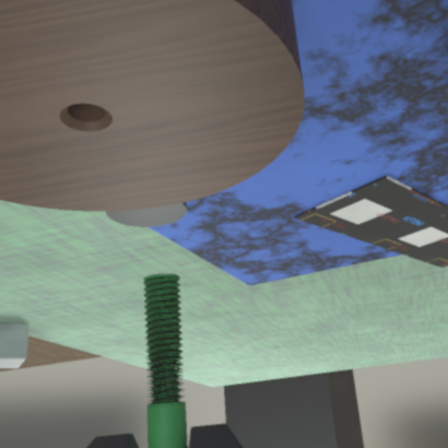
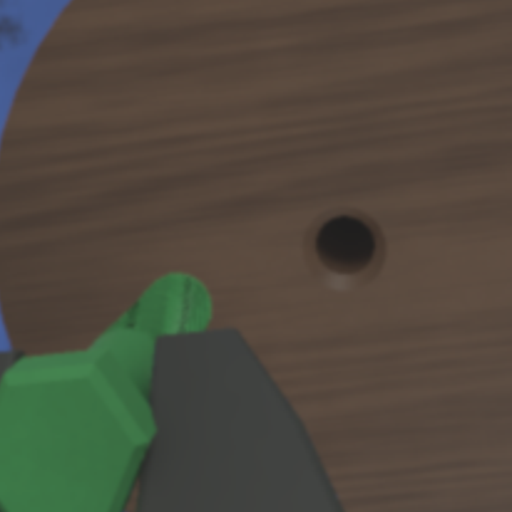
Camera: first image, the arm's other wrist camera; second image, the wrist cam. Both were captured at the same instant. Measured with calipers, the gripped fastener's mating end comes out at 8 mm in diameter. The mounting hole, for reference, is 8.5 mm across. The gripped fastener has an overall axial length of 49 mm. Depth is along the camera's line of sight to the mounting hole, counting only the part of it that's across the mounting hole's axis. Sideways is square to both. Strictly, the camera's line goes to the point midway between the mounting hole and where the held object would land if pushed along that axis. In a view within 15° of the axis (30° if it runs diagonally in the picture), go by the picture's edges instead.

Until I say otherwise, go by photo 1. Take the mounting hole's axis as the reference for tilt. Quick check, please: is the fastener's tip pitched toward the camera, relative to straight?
Yes
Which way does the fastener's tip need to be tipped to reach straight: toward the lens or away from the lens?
Away from the lens, by 6°.
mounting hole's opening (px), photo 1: (86, 118)
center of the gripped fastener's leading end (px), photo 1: (161, 277)
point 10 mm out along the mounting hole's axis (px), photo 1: (84, 155)
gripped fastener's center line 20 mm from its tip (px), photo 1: (165, 373)
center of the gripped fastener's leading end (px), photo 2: (178, 307)
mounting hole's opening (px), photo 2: (344, 248)
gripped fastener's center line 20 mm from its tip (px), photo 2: (139, 354)
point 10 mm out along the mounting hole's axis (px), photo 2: (339, 270)
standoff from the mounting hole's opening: 39.1 mm
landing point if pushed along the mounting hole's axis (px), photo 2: (231, 216)
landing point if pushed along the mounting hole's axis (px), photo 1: (158, 122)
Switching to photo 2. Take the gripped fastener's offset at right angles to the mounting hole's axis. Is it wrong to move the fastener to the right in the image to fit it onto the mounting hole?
No
